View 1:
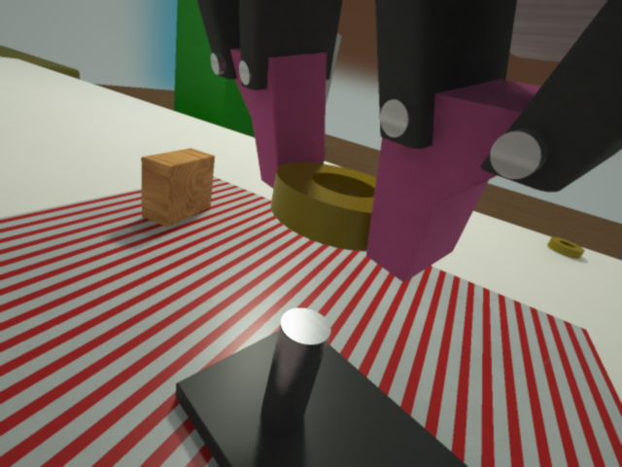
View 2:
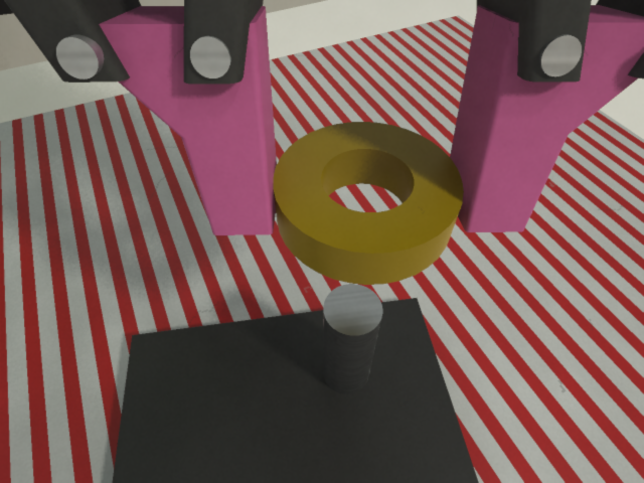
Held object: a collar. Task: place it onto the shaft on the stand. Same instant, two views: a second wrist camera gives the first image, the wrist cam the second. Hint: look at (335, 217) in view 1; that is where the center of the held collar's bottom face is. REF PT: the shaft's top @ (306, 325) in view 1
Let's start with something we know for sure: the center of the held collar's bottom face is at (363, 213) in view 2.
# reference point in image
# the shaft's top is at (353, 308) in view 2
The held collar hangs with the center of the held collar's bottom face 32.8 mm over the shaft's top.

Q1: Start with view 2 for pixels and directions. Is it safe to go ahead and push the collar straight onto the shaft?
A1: Yes. It's lined up and straight, so guide it straight on.
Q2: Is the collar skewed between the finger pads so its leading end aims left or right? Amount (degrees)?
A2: 0 degrees
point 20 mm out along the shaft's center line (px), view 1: (323, 264)
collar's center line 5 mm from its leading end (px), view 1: (341, 197)
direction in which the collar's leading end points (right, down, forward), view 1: [-0.21, 0.88, 0.43]
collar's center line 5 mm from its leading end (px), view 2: (365, 192)
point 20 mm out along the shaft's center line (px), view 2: (358, 257)
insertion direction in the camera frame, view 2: [-0.01, 0.63, 0.78]
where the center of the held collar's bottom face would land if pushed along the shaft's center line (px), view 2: (353, 308)
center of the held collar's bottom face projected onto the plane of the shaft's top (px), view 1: (306, 325)
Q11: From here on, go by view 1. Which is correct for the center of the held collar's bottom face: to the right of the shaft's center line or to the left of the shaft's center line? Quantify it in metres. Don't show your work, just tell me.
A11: 0.000 m
